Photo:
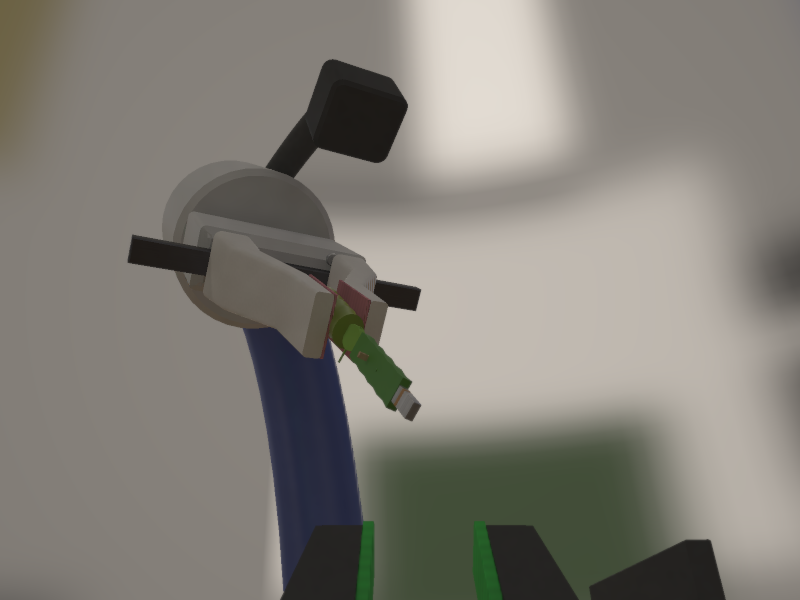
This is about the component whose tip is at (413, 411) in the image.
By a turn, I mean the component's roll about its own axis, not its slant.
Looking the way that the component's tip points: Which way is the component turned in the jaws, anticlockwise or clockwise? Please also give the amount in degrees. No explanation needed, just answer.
Anticlockwise, 16 deg
